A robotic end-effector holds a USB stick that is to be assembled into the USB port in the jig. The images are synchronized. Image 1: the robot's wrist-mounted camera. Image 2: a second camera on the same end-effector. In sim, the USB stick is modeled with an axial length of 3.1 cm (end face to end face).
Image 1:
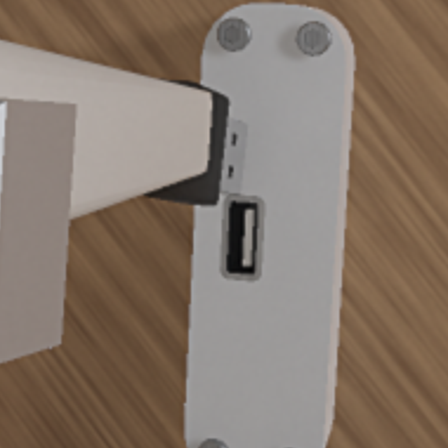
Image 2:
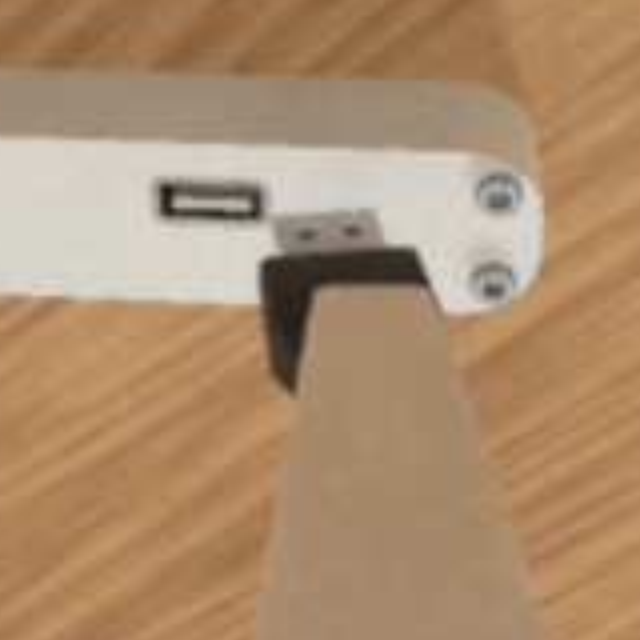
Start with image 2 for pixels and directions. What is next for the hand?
Tilt the USB stick's back end 9.8° left and 13.2° away from the camera, pivoting on its tip. Move the USB stick 13.8 mm left and 3.7 mm away from the camera. Then slide it straight in.
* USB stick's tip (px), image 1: [232, 158]
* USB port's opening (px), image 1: [242, 238]
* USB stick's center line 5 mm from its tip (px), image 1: [221, 155]
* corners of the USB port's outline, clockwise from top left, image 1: [229, 200], [259, 202], [255, 275], [226, 272]
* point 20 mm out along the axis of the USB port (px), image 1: [218, 260]
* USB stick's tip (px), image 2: [323, 228]
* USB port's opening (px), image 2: [210, 202]
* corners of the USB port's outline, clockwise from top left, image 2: [158, 183], [261, 187], [262, 220], [160, 217]
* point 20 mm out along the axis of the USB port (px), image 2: [184, 314]
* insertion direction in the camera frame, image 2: [0.08, -0.49, 0.87]
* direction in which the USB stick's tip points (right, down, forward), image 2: [-0.13, -0.30, 0.94]
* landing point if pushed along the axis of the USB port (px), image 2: [327, 197]
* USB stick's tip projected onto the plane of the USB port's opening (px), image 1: [239, 155]
